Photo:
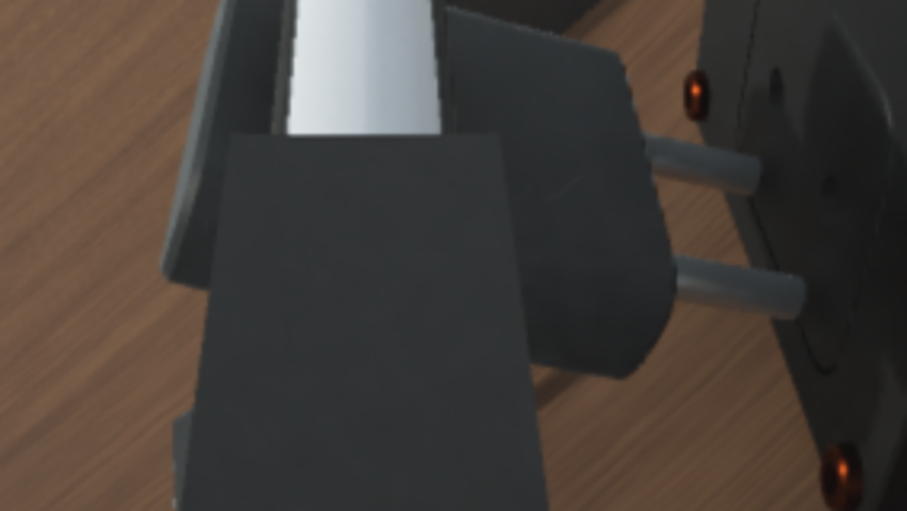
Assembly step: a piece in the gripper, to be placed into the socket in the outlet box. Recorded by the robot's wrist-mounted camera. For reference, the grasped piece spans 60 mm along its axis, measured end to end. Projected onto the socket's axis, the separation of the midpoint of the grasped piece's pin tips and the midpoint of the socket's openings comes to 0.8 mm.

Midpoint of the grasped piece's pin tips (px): (775, 235)
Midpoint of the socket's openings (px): (801, 143)
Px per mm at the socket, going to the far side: 3.3
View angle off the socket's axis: 71°
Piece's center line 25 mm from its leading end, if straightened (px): (535, 248)
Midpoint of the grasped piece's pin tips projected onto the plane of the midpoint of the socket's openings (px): (783, 234)
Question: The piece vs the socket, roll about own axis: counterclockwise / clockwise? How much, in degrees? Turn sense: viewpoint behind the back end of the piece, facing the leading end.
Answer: Clockwise, 3°
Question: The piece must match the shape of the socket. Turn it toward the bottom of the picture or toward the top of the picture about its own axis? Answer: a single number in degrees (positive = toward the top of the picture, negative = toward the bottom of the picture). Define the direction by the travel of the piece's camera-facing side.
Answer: 3
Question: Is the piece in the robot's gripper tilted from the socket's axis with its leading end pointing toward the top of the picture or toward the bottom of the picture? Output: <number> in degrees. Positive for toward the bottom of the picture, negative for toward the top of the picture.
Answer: 14
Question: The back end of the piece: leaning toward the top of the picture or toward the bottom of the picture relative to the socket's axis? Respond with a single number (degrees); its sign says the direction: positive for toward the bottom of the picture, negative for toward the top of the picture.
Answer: -14
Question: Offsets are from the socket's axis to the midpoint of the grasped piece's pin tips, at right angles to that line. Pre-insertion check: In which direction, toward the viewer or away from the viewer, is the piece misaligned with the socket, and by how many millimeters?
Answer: Away from the viewer, 6.9 mm
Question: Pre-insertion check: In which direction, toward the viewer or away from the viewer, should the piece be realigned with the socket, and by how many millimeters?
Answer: Toward the viewer, 6.9 mm
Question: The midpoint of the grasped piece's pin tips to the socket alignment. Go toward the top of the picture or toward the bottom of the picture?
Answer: Up
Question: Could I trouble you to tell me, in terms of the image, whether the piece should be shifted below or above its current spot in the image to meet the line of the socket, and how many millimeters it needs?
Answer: Above, 9.1 mm
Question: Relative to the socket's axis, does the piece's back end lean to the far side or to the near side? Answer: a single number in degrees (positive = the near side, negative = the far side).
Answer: 11
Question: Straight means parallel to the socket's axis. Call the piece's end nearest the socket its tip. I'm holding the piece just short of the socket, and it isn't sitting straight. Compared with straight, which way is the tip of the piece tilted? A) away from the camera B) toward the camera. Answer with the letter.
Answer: A
